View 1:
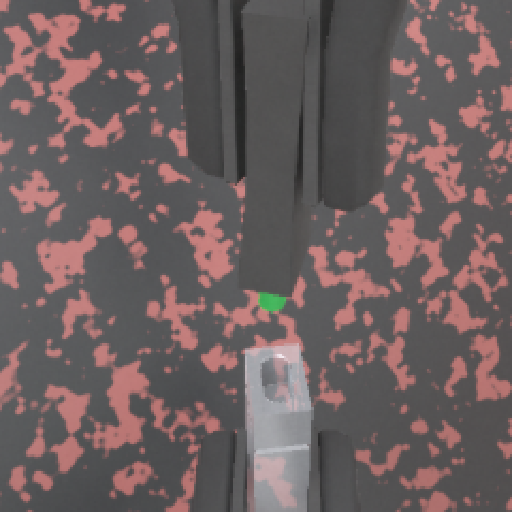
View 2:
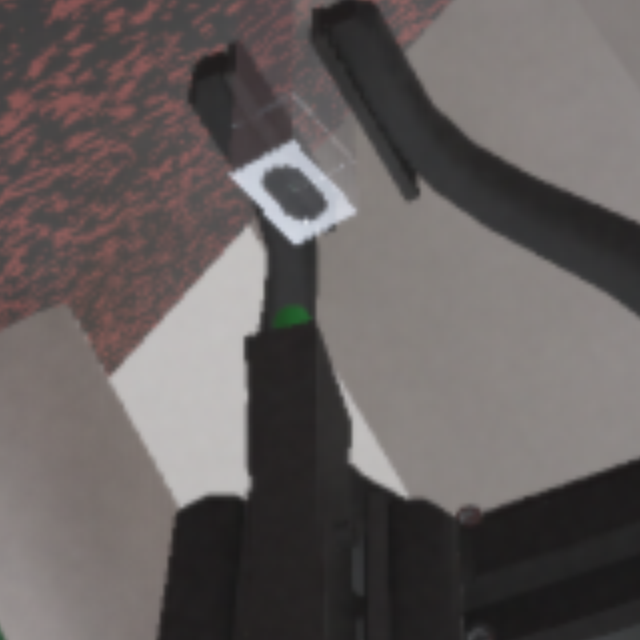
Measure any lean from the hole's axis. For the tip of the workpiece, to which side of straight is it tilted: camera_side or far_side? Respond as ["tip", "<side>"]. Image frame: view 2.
["tip", "far_side"]
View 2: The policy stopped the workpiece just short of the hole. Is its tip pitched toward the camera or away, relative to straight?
Its tip is pitched away from the camera.
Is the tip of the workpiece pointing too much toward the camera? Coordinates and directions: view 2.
No
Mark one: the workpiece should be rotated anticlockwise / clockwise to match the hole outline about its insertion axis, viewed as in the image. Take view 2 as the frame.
anticlockwise
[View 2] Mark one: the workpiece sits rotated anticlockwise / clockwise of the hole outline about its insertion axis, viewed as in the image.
clockwise
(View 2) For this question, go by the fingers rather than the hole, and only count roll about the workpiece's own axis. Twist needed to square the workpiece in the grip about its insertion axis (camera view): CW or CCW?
CW
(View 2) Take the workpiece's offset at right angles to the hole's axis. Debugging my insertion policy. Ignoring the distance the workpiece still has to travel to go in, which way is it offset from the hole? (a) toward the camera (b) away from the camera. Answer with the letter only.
b
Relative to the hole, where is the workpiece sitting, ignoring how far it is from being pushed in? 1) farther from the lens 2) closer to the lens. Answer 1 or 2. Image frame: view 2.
1
